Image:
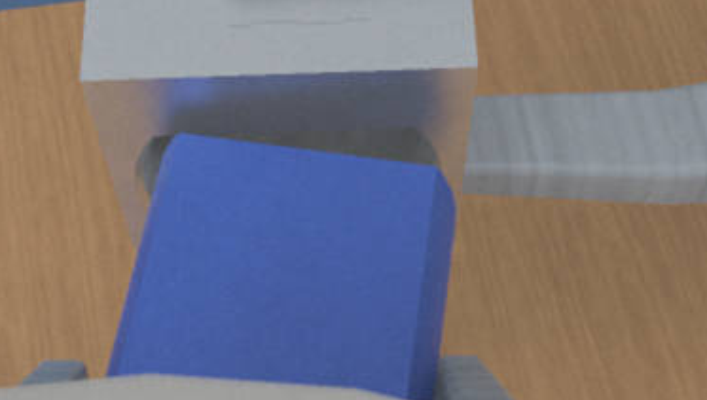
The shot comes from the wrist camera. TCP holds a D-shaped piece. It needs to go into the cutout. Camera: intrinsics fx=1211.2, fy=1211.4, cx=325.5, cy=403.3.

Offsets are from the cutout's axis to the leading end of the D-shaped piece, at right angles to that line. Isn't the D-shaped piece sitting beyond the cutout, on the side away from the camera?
No

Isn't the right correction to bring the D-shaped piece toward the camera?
No

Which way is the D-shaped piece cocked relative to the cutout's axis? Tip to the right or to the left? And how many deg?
9.7° right

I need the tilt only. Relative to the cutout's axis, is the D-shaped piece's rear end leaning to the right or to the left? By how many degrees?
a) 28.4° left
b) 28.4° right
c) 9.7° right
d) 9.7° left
d

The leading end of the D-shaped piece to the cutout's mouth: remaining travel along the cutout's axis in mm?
5 mm

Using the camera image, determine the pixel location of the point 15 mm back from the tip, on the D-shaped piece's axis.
(287, 305)

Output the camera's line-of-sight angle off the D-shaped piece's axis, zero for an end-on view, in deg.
54.5

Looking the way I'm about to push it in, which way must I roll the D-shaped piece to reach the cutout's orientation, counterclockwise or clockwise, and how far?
Counterclockwise, 2.5°.

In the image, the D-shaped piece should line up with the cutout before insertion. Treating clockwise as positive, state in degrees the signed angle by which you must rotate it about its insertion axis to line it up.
-2.5°

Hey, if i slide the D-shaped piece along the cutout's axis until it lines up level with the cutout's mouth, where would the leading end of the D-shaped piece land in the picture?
(306, 169)

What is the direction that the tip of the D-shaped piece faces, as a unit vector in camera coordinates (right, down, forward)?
[0.15, -0.88, 0.45]

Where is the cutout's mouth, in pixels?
(289, 187)

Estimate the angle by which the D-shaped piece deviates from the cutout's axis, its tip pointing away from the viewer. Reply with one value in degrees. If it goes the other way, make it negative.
2.6

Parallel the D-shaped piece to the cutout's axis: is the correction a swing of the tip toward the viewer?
Yes

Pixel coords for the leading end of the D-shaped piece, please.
(306, 203)

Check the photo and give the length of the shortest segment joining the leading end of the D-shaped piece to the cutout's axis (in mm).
4
